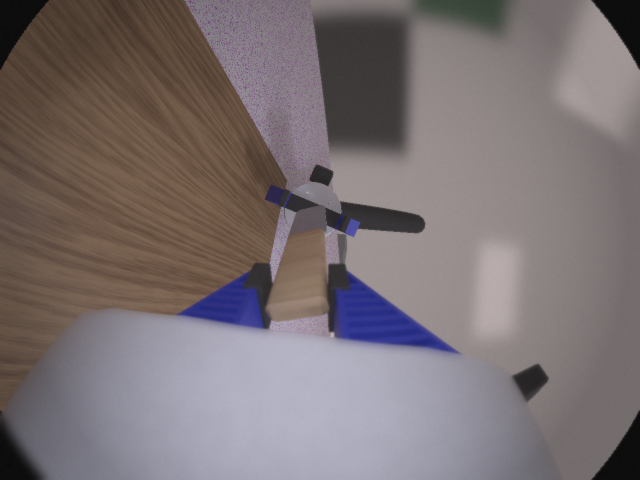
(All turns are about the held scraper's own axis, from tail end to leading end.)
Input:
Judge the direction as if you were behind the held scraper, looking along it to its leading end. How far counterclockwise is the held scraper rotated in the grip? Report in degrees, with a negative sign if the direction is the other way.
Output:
13
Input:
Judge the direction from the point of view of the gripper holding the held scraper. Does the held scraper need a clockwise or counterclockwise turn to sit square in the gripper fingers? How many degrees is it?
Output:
13 degrees clockwise
